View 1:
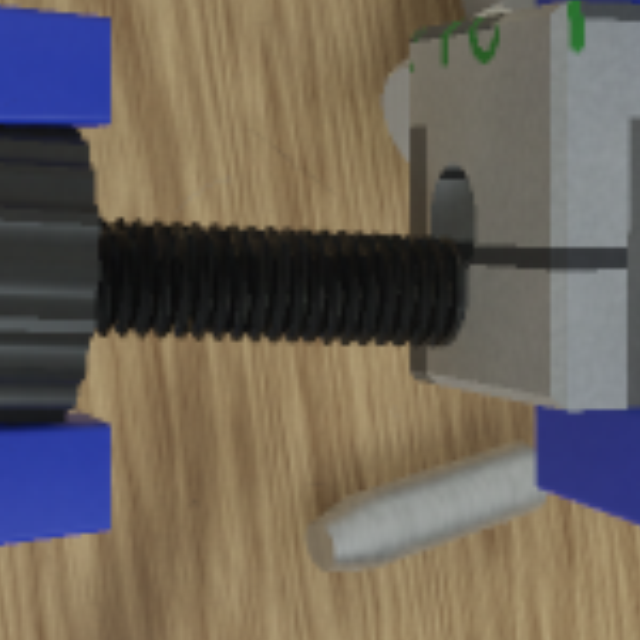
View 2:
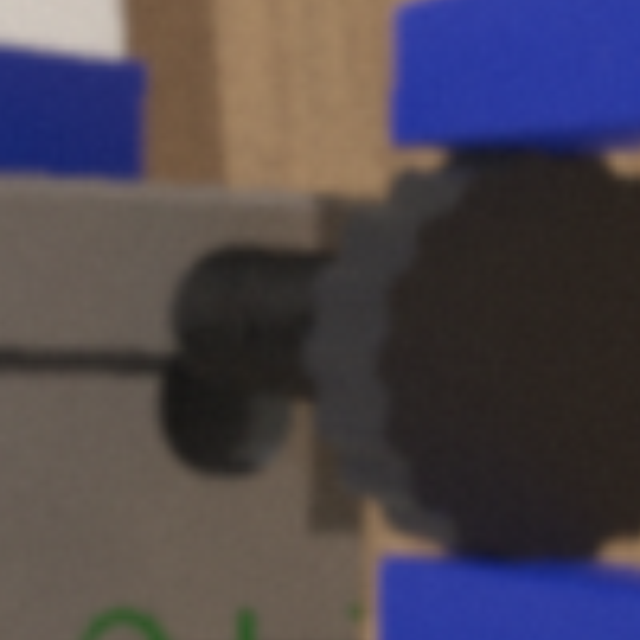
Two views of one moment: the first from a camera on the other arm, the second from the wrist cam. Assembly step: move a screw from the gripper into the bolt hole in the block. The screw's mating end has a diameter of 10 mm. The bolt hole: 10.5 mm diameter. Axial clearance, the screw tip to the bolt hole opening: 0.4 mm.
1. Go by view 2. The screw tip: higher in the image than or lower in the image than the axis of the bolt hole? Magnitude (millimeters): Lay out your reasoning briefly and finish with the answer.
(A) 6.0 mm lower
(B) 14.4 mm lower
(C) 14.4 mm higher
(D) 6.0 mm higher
Tip at (232, 315), bolt hole at (226, 404)
Gap along the axis ≈ 0.4 mm
Pushed straight in, it lands at (229, 315)
Its miss has a component of 89.1 px up in the image
Scale that way ≈ 14.86 px/mm
Offset = 89.1 / 14.86 = 6.0 mm
=> D

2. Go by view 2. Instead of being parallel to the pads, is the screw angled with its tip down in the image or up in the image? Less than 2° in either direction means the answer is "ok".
Up

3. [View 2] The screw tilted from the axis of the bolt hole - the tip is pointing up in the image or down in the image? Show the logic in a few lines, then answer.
Tip at (232, 315)
30 mm back along its center line: (456, 346)
If it were straight, that would be at (457, 316)
The difference has a component of 29.5 px down in the image
At about 16.86 px/mm, that's 29.5 / 16.86 = 1.7 mm
Its rear end leans asin(1.7 / 30) = 3° that way, so its tip points up in the image
=> Up
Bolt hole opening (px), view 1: (452, 223)
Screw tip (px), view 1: (448, 292)
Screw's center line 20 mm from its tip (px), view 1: (225, 282)
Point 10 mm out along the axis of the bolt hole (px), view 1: (344, 224)
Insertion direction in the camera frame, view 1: [0.89, 0.00, 0.45]
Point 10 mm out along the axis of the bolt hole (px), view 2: (295, 408)
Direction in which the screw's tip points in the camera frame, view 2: [-0.50, -0.08, 0.86]
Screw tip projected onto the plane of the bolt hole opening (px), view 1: (452, 292)

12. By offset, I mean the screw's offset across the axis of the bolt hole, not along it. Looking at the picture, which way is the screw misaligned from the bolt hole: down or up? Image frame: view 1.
Down

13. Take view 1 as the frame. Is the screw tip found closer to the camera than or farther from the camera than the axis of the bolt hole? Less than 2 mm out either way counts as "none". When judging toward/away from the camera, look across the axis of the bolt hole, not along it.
none
